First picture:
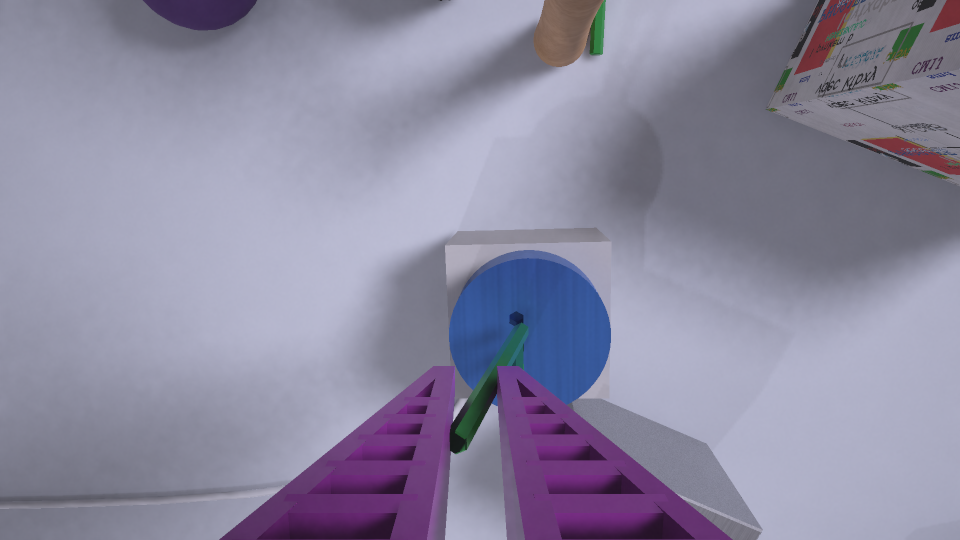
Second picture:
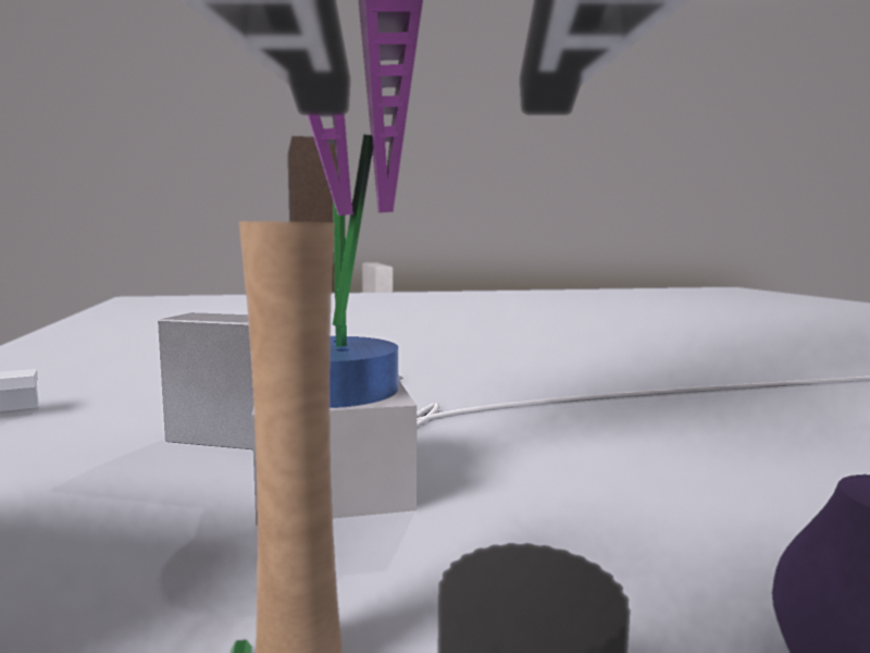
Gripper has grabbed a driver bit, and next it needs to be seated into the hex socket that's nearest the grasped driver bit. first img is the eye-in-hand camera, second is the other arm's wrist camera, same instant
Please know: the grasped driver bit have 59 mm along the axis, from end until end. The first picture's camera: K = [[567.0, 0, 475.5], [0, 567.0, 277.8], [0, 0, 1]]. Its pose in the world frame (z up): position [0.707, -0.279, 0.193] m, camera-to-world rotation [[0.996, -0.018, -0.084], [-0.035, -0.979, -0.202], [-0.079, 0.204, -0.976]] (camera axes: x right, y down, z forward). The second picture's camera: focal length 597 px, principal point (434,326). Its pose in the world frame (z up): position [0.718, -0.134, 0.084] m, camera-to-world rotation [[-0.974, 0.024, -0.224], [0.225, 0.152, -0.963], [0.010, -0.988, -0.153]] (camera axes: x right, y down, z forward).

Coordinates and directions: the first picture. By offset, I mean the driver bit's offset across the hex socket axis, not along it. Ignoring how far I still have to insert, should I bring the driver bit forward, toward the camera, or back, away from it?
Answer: I should bring it forward.

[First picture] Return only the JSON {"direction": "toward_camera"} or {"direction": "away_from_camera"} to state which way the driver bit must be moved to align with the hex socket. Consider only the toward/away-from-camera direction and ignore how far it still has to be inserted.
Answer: {"direction": "toward_camera"}

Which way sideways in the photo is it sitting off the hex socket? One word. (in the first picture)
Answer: right

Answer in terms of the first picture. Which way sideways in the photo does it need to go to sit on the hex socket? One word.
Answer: left
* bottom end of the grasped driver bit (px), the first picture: (521,330)
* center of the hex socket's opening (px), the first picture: (516,319)
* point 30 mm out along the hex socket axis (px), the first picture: (514,357)
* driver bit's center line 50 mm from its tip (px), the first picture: (470,417)
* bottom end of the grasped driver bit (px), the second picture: (337,325)
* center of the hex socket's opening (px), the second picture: (342,350)
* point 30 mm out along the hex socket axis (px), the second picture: (341,254)
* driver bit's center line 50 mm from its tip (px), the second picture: (364,165)
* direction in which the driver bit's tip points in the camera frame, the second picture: [-0.18, 0.98, 0.10]
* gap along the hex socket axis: 8 mm
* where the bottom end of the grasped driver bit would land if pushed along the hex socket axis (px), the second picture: (338,349)
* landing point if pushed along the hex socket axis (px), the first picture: (521,321)
